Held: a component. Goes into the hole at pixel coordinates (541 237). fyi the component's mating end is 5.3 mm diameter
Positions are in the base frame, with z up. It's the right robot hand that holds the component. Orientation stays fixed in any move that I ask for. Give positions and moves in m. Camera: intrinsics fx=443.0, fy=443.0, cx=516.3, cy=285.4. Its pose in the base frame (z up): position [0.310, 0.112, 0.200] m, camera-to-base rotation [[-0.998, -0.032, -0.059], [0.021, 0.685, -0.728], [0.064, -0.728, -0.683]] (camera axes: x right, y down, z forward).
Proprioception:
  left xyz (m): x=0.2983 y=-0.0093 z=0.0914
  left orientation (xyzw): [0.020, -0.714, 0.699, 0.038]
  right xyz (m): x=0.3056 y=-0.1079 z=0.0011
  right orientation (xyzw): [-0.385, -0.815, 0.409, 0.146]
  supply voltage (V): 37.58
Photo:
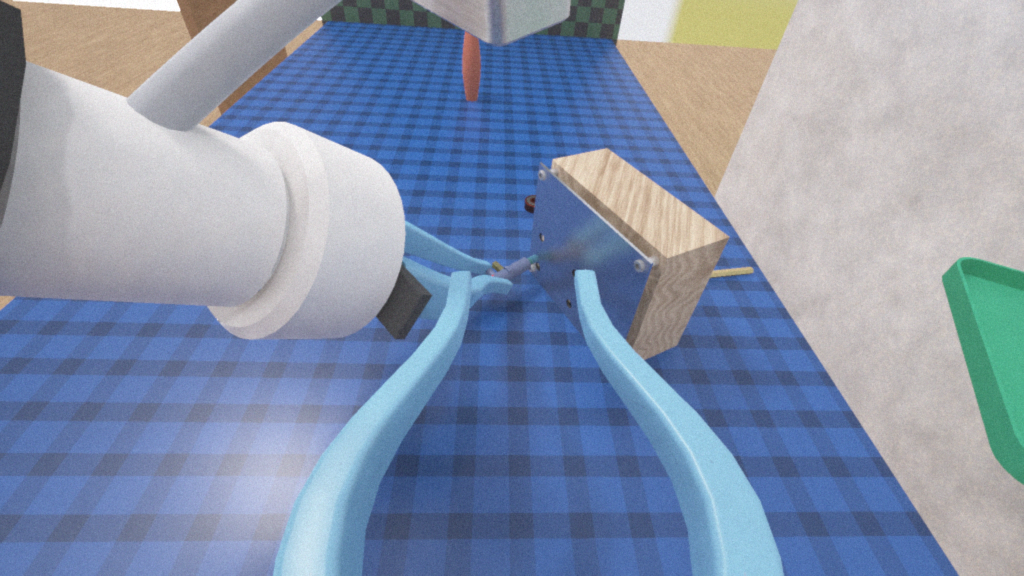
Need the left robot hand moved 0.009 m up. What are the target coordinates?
x=0.2983 y=-0.0093 z=0.1004
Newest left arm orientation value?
[0.020, -0.714, 0.699, 0.038]
